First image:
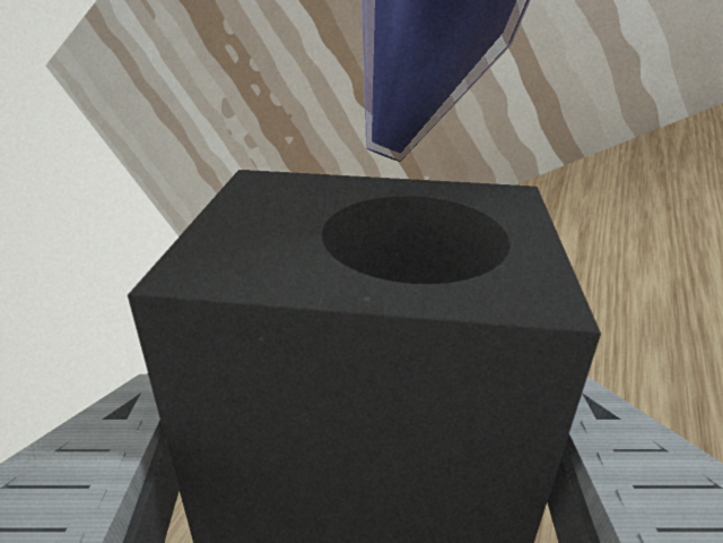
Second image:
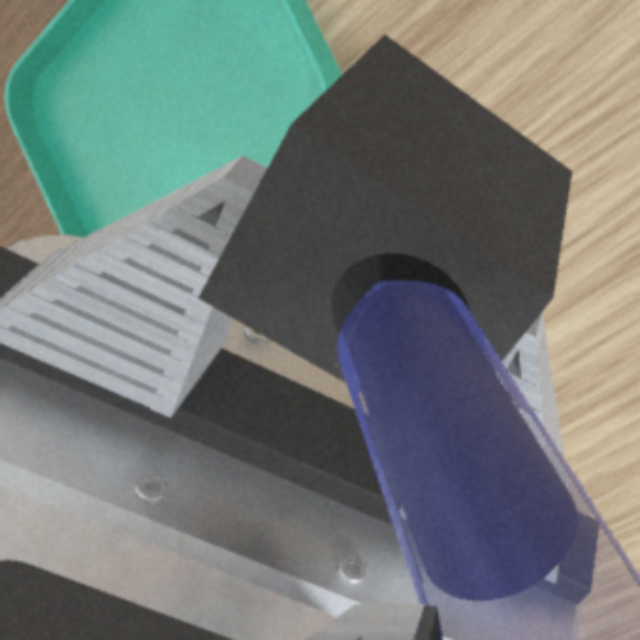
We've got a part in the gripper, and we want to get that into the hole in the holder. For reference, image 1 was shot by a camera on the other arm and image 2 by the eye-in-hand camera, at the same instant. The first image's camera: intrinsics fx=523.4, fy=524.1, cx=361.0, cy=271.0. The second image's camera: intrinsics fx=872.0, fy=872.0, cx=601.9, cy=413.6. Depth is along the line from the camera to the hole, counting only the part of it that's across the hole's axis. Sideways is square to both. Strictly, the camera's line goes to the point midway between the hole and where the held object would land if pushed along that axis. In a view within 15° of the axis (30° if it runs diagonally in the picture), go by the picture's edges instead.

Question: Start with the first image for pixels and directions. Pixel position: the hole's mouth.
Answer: (414, 233)

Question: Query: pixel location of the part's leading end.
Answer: (383, 155)

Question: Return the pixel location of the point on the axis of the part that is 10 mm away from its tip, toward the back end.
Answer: (421, 56)

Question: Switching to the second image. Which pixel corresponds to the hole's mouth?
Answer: (401, 317)

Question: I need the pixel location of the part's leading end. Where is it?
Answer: (385, 295)

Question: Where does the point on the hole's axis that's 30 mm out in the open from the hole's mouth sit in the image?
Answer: (340, 458)

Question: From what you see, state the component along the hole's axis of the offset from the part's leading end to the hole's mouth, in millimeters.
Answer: 6.1

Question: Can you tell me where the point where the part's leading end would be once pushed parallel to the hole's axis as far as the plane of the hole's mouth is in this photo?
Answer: (396, 273)

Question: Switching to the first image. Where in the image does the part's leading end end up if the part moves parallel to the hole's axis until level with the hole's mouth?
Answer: (381, 209)

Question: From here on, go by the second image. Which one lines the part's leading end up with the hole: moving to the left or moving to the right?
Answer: right

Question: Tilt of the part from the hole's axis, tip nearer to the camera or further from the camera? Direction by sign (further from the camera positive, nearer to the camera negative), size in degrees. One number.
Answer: 14

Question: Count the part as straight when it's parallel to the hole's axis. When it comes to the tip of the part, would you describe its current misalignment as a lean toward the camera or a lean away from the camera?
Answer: Away

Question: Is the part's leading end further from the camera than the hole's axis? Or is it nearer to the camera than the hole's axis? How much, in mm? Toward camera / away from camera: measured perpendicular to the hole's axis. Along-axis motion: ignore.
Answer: 5.7 mm nearer

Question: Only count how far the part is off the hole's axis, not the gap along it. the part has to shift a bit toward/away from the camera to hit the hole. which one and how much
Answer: away, 5.7 mm
